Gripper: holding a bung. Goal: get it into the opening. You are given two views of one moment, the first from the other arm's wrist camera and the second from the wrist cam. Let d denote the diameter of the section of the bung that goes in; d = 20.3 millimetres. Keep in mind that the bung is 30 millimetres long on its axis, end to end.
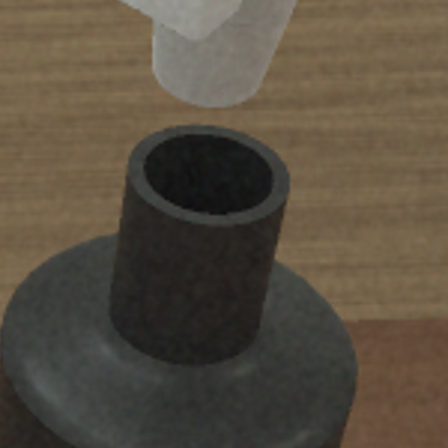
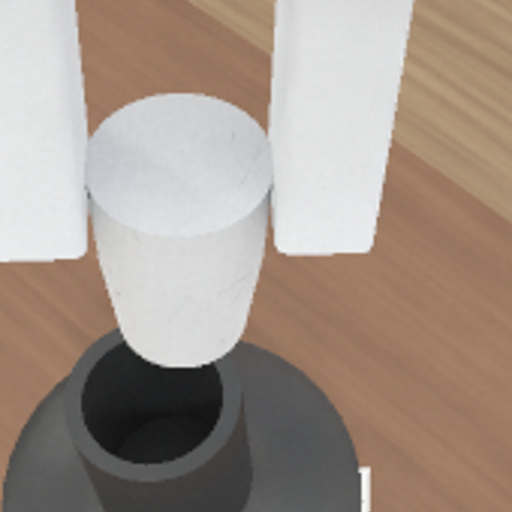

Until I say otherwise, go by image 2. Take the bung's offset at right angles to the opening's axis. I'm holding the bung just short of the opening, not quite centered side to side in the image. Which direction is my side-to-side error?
Rightward.
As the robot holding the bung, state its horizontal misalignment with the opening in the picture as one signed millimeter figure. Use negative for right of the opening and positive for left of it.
-6.9 mm
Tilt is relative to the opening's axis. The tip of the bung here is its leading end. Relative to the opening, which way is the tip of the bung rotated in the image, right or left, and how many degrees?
Left, 6 degrees
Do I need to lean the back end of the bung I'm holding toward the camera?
Yes.
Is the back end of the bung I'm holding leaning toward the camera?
No.
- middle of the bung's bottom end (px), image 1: [207, 69]
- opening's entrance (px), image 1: [208, 173]
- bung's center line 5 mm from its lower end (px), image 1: [212, 44]
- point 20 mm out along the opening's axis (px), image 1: [226, 72]
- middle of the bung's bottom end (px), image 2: [182, 314]
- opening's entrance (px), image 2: [151, 398]
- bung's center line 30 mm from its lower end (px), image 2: [179, 163]
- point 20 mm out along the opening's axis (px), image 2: [133, 335]
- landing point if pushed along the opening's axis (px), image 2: [198, 393]
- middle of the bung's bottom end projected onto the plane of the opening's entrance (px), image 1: [186, 193]
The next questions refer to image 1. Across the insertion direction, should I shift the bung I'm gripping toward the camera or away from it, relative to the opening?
I should shift it away from the camera.
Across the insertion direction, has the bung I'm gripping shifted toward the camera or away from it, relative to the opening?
It has shifted toward the camera.
